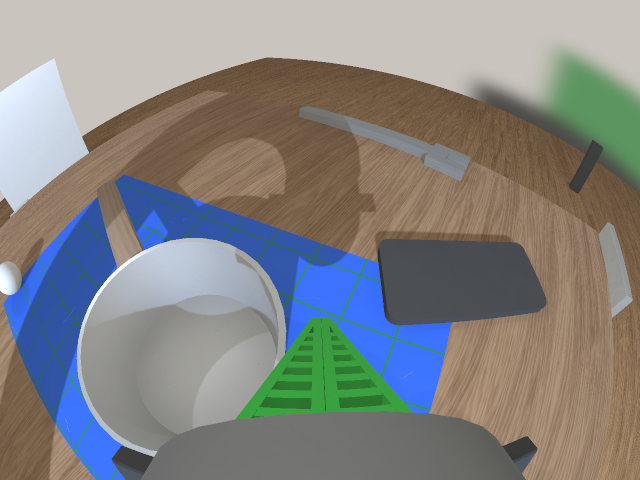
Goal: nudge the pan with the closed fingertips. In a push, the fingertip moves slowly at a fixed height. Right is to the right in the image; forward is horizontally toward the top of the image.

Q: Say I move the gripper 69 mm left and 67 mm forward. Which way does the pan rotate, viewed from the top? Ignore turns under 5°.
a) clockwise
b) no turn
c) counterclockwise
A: c
